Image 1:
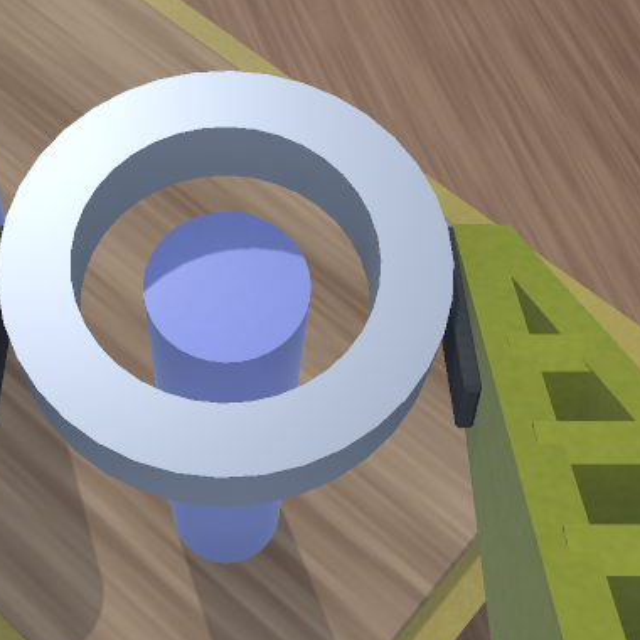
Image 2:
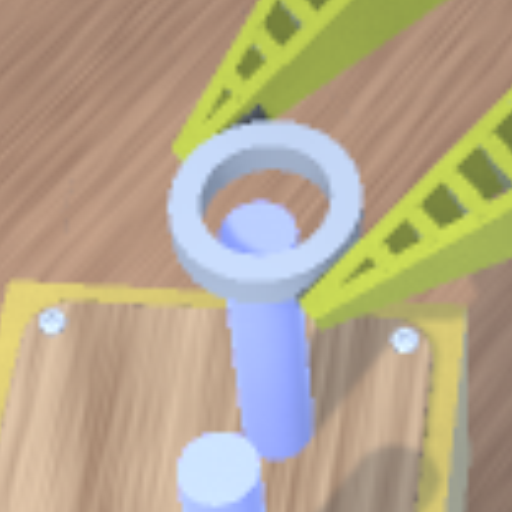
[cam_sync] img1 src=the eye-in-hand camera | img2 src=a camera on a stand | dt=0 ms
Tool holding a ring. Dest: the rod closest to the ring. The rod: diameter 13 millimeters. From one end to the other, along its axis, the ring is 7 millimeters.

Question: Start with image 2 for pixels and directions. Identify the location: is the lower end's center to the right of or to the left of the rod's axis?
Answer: Right
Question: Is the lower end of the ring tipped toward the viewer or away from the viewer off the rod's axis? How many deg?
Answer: 0°
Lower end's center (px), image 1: (225, 299)
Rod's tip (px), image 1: (227, 284)
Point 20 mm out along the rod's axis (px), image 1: (227, 144)
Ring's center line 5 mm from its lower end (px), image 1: (225, 269)
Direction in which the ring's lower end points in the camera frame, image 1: [0.00, 0.46, 0.89]
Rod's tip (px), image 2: (258, 234)
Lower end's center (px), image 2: (267, 223)
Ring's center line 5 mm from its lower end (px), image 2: (266, 206)
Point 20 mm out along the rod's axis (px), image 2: (250, 164)
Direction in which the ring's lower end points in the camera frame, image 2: [-0.06, 0.70, 0.71]
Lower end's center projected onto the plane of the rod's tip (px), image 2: (268, 228)
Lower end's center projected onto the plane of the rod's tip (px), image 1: (225, 308)
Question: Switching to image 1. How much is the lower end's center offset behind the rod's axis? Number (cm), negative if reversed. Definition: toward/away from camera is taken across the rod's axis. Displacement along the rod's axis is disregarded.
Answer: -0.20
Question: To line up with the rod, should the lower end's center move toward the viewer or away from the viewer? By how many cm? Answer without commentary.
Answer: Away, 0.20 cm
